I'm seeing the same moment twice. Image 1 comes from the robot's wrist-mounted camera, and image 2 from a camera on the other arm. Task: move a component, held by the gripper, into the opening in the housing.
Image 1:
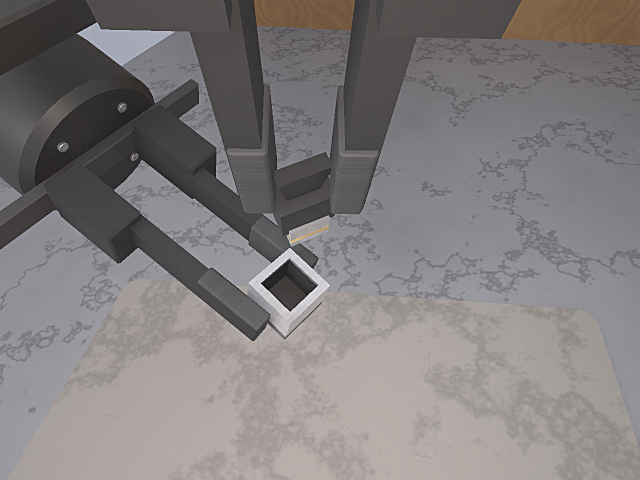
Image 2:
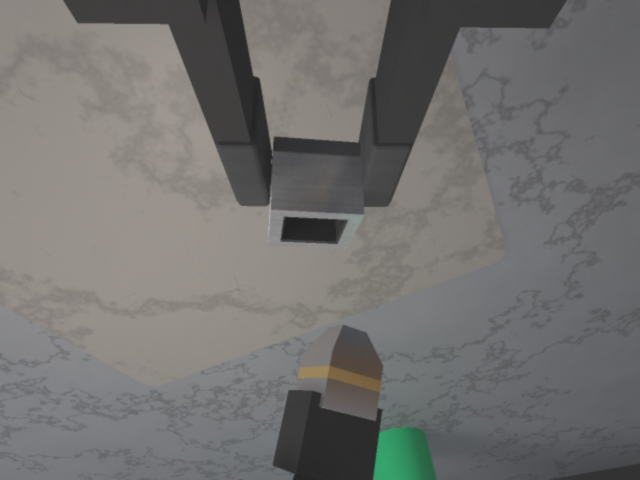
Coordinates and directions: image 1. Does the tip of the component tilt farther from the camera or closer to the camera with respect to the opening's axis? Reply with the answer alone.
Farther
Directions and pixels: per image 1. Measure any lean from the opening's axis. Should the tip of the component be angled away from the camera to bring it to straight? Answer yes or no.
no
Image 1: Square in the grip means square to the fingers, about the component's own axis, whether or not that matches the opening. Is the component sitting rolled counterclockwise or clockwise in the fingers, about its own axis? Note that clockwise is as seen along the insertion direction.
Counterclockwise
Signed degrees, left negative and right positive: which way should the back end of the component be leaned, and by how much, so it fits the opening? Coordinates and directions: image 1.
+5°
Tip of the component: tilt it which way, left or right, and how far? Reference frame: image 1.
5° to the left
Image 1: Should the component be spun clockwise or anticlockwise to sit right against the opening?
anticlockwise
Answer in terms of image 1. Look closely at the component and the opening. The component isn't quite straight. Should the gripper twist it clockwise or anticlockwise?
anticlockwise
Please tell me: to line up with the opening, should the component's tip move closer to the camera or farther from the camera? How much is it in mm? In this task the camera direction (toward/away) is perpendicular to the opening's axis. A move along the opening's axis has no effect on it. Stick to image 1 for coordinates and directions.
Closer, 10.4 mm
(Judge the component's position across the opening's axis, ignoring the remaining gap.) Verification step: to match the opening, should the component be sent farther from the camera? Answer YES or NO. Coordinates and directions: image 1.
NO
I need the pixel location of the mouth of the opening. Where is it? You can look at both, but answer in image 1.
(289, 284)
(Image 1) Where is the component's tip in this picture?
(302, 229)
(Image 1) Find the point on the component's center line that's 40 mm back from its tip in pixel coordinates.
(302, 182)
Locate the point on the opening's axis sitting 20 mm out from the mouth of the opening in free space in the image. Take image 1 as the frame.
(295, 264)
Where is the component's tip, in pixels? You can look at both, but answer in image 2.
(347, 329)
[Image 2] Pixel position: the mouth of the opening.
(312, 231)
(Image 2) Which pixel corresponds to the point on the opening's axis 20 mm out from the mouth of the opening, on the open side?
(312, 296)
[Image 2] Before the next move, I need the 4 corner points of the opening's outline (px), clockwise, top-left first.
(285, 217), (346, 220), (336, 243), (282, 241)
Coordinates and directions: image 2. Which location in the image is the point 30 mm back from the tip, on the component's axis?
(325, 454)
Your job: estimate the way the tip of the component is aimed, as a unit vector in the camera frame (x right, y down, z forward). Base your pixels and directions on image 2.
[0.19, -0.90, 0.40]
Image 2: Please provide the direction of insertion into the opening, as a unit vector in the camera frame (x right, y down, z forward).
[-0.01, -0.92, 0.39]
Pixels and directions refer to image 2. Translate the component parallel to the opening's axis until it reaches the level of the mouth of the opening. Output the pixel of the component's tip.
(343, 223)
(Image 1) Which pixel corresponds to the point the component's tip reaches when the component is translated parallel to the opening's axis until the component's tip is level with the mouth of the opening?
(292, 263)
